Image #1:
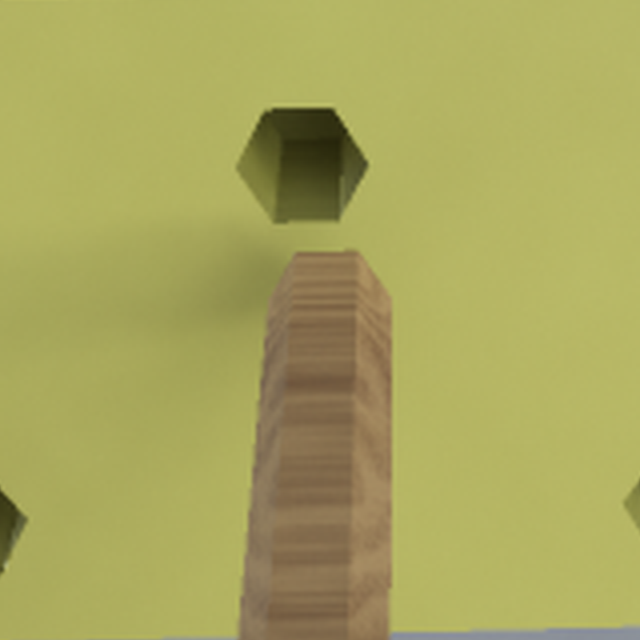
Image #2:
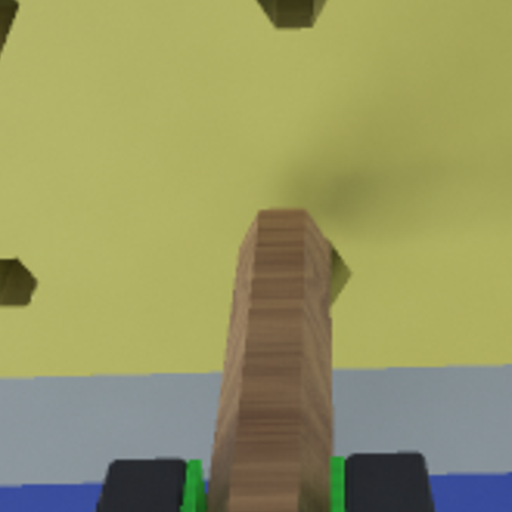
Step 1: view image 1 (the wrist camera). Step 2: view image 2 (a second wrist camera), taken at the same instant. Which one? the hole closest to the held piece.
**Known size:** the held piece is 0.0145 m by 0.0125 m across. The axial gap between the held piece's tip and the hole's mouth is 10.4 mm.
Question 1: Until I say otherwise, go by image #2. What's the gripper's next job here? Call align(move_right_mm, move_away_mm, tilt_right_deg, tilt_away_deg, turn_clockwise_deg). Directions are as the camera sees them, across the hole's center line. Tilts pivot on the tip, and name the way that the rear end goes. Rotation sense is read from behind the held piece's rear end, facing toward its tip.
align(3.8, 11.5, 0, 7, 0)
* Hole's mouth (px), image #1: (302, 166)
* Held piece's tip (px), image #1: (329, 298)
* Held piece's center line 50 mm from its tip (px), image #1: (316, 588)
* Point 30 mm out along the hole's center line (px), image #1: (292, 279)
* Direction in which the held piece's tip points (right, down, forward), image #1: [0.00, -0.73, 0.68]
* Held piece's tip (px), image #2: (284, 245)
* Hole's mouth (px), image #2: (306, 274)
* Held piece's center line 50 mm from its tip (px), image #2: (275, 399)
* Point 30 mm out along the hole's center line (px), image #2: (303, 376)
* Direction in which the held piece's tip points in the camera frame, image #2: [-0.02, -0.54, 0.84]
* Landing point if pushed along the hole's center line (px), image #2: (286, 214)
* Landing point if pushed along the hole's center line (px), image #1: (331, 260)
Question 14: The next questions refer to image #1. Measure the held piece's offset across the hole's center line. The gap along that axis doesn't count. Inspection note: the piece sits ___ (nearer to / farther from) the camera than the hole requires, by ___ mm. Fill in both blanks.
Farther from, 11.4 mm
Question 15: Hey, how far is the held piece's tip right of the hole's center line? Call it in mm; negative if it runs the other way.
4.3
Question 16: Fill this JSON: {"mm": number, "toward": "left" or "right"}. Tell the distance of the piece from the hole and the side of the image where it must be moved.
{"mm": 4.3, "toward": "left"}
